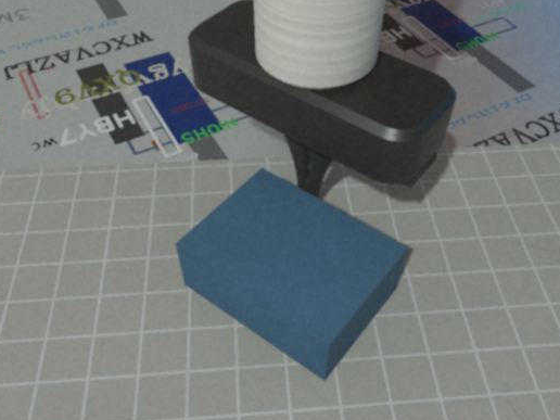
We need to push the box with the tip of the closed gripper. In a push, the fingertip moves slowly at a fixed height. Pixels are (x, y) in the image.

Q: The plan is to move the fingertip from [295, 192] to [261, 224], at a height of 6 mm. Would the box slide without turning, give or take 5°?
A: No.
